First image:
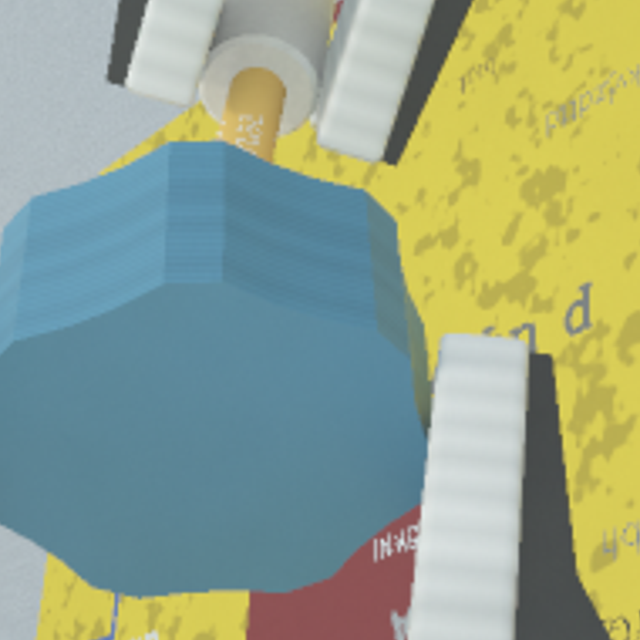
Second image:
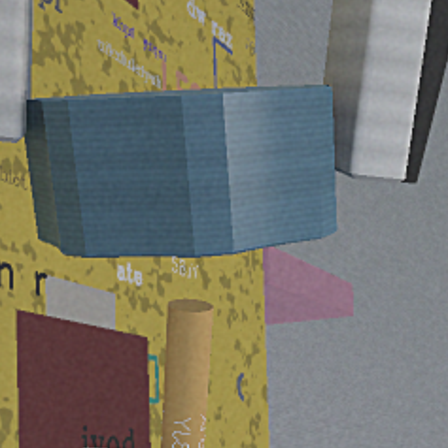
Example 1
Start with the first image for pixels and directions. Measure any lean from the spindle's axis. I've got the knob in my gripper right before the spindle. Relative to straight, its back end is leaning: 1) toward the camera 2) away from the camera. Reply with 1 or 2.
2

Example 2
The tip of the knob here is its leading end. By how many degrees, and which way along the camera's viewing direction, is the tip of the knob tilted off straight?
3° toward the camera

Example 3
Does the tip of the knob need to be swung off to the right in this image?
Yes.

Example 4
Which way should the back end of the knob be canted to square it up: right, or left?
It should be canted left.

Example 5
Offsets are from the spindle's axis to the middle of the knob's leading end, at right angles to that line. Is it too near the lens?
Yes

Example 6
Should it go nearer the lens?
No

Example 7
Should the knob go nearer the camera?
No
